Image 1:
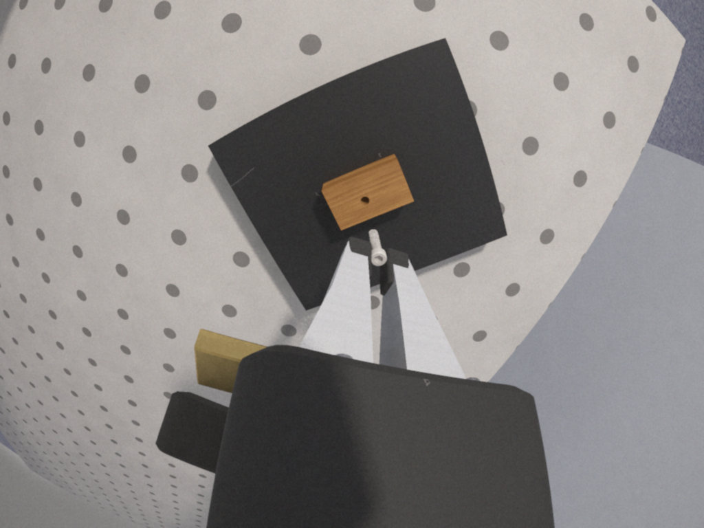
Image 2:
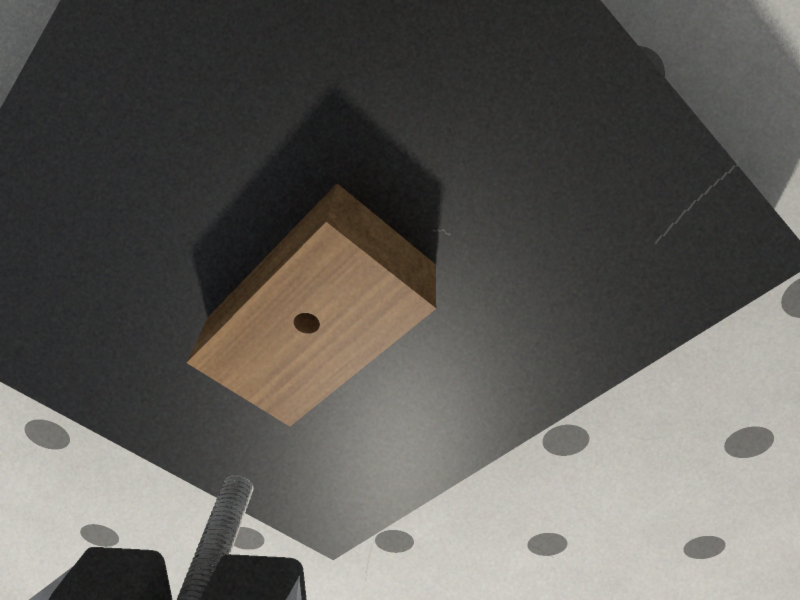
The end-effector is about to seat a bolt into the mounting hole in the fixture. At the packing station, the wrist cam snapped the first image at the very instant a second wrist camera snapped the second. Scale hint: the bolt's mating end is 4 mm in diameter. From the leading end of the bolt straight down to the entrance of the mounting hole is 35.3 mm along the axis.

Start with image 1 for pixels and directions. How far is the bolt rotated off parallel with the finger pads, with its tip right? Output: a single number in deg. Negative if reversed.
0
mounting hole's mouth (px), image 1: [365, 200]
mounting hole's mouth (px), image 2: [306, 323]
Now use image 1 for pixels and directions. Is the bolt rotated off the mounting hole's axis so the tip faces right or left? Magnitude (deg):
2° left
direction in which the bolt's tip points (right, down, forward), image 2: [0.10, -0.57, 0.82]
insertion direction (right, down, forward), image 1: [0.00, -0.50, 0.87]
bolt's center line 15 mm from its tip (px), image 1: [376, 251]
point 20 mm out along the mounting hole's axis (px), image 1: [366, 215]
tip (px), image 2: [238, 484]
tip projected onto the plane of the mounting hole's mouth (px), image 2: [288, 317]
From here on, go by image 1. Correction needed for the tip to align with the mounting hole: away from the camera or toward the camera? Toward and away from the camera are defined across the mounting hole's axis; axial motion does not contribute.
toward
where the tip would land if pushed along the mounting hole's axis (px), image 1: [369, 204]
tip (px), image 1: [373, 233]
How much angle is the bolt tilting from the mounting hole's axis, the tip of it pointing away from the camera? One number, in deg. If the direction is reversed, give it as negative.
-3
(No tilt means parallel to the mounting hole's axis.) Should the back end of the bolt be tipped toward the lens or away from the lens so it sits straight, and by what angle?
Toward the lens, 3°
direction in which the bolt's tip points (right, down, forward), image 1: [-0.04, -0.53, 0.85]
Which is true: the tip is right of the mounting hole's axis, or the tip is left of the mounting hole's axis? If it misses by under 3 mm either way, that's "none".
none
